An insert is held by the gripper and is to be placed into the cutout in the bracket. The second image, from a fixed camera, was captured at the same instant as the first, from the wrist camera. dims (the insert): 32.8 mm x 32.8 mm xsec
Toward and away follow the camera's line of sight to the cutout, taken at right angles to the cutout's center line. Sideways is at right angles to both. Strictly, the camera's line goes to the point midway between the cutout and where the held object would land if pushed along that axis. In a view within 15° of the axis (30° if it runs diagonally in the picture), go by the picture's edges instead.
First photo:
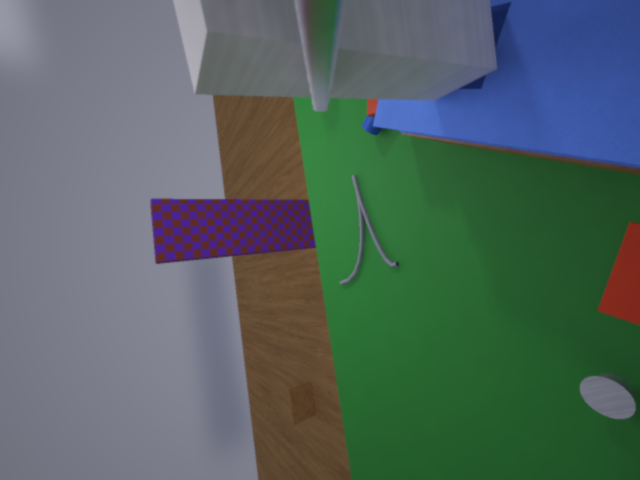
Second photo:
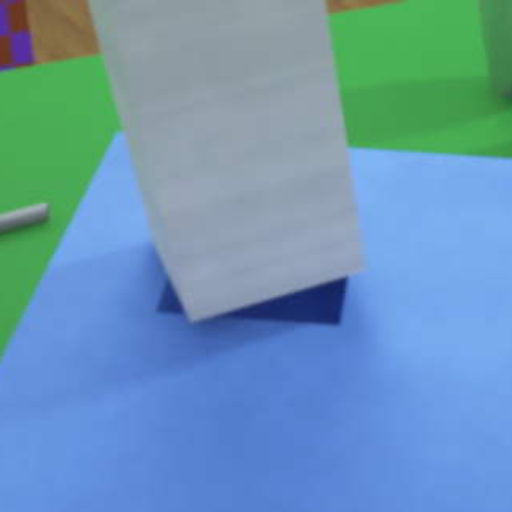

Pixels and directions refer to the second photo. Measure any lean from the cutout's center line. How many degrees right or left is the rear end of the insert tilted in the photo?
9° left.

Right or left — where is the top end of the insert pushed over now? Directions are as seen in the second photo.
It is pushed over to the left.

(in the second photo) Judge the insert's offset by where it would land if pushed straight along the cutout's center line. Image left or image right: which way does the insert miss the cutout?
Image left

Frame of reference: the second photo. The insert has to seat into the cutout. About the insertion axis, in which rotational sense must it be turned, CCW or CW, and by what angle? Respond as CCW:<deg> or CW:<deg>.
CW:24

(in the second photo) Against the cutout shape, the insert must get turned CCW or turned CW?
CW

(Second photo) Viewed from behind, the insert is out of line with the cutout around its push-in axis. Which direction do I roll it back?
Clockwise
